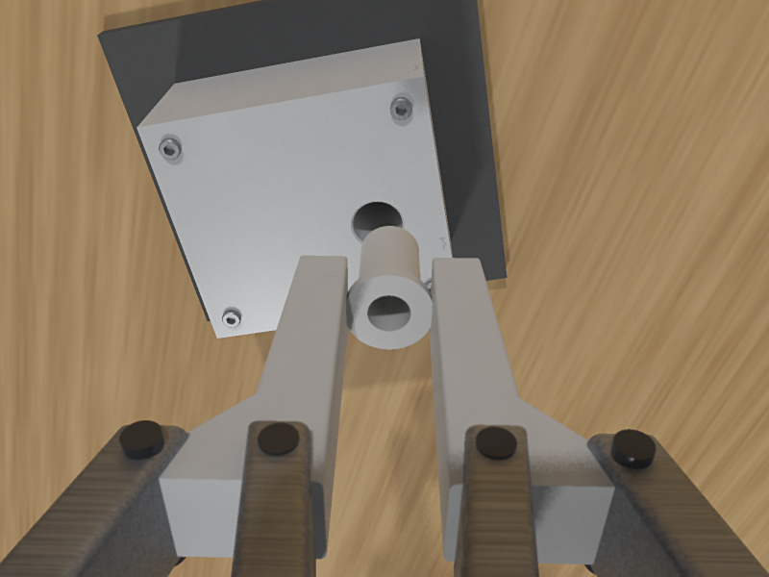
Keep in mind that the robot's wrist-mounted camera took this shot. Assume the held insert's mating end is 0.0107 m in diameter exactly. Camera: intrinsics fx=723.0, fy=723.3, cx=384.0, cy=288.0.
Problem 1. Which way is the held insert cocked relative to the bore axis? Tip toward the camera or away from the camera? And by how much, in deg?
0°

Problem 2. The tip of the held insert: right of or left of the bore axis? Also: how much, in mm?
Right, 2.6 mm

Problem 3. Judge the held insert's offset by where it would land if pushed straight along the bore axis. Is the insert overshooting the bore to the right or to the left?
right

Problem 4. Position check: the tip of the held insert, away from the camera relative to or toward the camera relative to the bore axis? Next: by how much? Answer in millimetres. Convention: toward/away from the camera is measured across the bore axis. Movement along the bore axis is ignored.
Toward, 9.4 mm

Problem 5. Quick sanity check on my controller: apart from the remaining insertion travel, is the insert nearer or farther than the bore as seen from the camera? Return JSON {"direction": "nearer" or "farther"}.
{"direction": "nearer"}

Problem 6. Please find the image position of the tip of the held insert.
x=390, y=251

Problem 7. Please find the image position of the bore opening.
x=377, y=225

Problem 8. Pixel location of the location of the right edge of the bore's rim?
x=402, y=226

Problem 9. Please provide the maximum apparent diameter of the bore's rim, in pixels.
50 px

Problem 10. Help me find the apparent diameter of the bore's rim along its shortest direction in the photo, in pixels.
44 px

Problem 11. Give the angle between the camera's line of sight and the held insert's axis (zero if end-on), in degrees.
30°

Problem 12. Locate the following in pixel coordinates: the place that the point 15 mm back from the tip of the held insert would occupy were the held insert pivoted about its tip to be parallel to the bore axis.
x=389, y=296

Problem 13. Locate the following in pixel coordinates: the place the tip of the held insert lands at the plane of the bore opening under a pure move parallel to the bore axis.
x=390, y=186
